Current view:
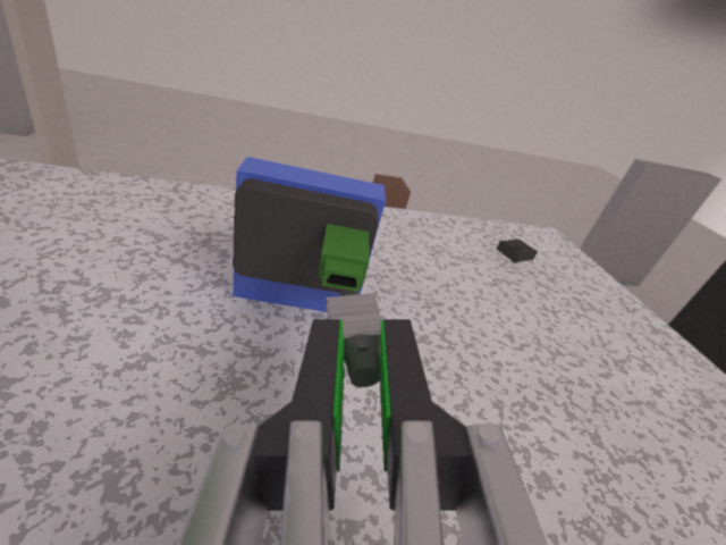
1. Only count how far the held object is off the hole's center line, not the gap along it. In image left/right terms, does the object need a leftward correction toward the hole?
Yes

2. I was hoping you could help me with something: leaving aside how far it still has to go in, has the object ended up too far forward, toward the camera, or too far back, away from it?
back

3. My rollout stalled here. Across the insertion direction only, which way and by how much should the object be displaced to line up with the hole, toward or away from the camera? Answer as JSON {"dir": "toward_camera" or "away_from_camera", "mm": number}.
{"dir": "toward_camera", "mm": 2.8}

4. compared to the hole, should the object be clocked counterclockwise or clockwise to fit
clockwise

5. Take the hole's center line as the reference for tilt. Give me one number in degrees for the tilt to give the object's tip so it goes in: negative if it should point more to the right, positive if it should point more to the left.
-9°
